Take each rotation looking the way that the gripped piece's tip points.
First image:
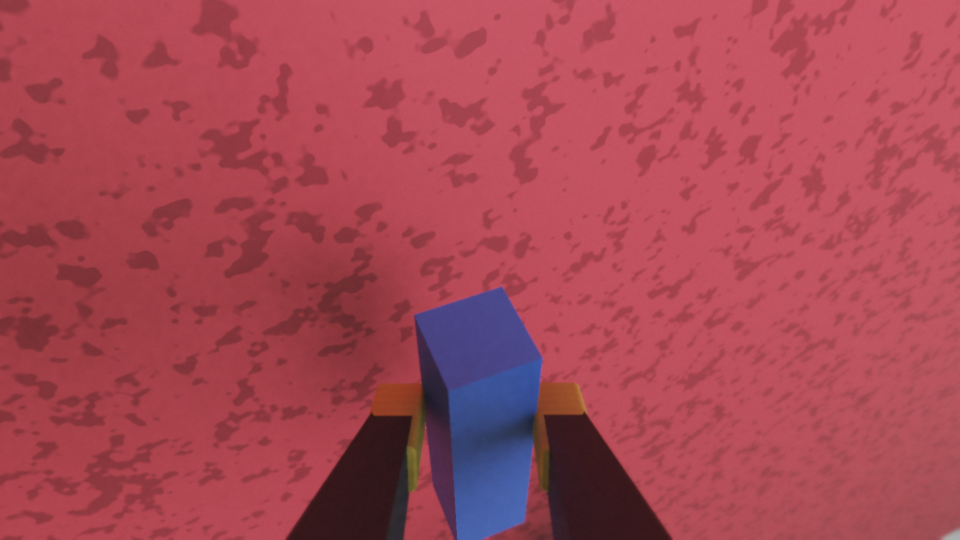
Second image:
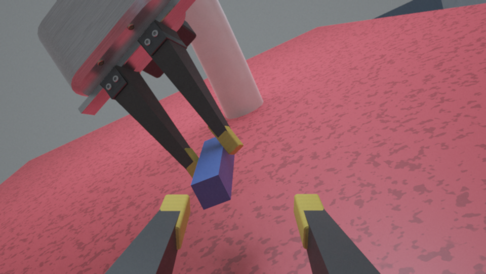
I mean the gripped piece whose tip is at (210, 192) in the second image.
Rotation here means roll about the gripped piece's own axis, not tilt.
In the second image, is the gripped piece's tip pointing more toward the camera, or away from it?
Toward
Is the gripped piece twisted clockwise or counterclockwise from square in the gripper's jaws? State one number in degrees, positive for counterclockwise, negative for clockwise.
22
